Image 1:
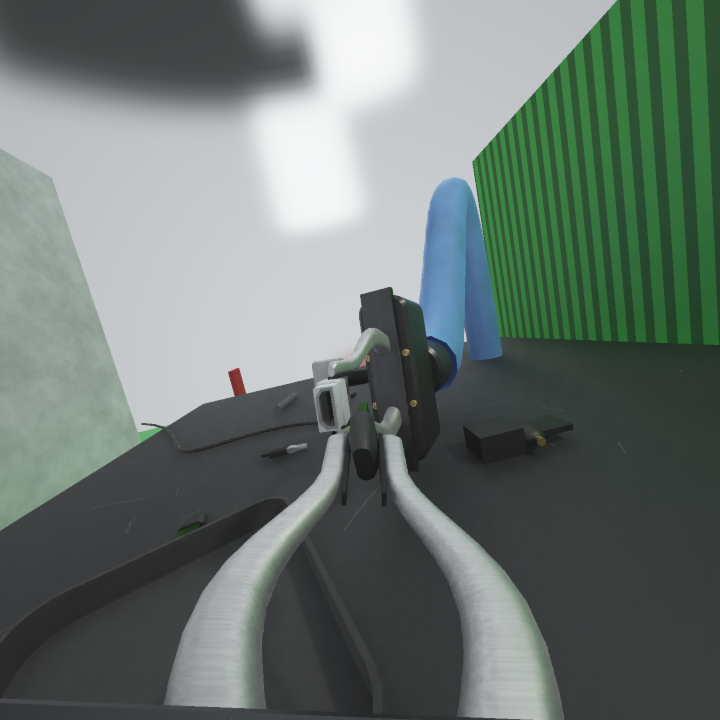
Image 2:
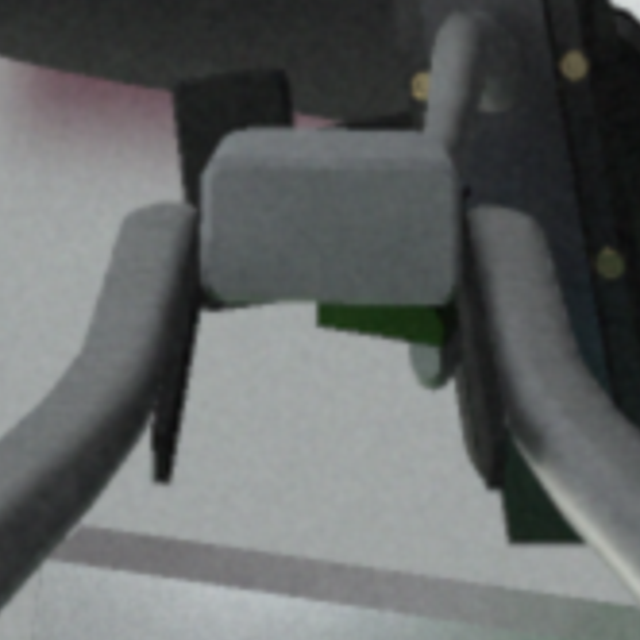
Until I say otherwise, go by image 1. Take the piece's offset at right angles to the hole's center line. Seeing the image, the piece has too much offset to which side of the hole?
The right

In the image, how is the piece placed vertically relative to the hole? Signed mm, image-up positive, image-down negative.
-2.8 mm

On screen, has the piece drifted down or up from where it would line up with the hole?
Down

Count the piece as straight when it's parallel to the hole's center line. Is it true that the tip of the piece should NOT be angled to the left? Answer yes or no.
yes

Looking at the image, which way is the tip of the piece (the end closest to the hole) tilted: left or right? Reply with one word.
left

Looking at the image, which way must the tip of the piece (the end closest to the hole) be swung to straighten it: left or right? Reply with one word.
right

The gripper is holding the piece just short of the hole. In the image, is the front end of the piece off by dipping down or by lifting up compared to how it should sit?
up
